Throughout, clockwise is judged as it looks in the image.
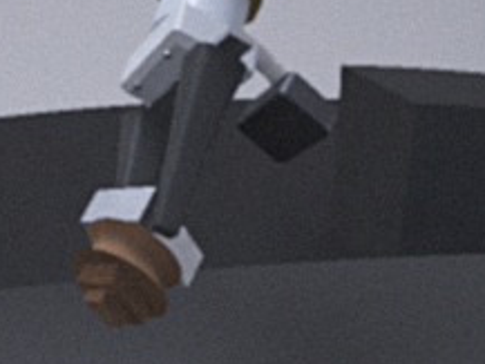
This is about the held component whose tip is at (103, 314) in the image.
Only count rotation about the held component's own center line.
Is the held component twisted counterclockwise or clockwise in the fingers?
clockwise

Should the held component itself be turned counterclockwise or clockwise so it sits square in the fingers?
counterclockwise

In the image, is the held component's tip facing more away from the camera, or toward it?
toward
